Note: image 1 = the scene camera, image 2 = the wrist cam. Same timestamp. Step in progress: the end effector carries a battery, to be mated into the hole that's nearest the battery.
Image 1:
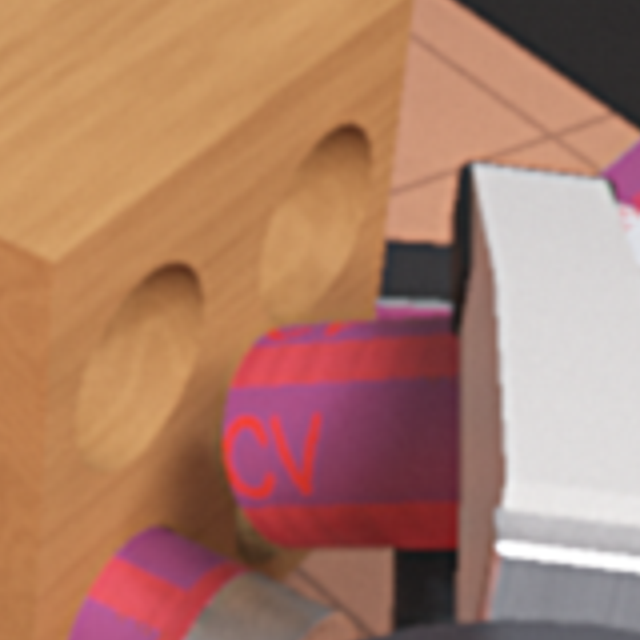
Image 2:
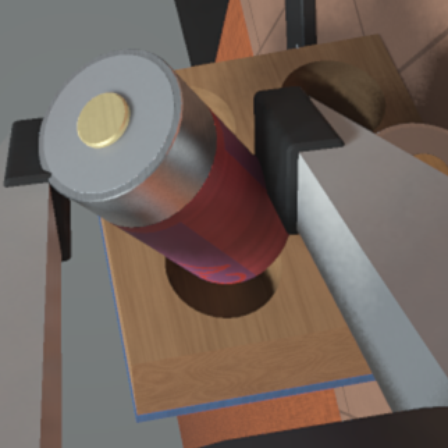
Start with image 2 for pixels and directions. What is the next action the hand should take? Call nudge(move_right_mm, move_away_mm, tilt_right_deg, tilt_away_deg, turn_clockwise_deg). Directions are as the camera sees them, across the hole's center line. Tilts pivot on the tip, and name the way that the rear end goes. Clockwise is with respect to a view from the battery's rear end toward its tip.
nudge(-0.1, 0.3, 25, 13, 0)
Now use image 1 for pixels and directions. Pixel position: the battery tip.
[293, 438]
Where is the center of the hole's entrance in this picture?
[141, 367]
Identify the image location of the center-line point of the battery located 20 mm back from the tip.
[434, 431]
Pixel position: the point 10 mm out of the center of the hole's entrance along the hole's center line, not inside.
[212, 399]
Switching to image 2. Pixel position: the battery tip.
[230, 222]
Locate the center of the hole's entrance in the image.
[222, 262]
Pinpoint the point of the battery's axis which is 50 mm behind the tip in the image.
[105, 121]
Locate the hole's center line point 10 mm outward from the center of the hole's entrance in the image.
[225, 244]
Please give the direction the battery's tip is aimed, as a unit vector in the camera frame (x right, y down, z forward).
[0.55, 0.38, 0.75]
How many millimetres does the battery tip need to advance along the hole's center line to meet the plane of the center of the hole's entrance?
21.5 mm
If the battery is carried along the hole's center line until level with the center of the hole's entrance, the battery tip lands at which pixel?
[222, 264]
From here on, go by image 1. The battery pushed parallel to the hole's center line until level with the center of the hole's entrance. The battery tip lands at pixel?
[139, 368]
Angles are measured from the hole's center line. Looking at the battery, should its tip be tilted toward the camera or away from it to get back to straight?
toward
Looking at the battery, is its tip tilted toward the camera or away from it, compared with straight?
away
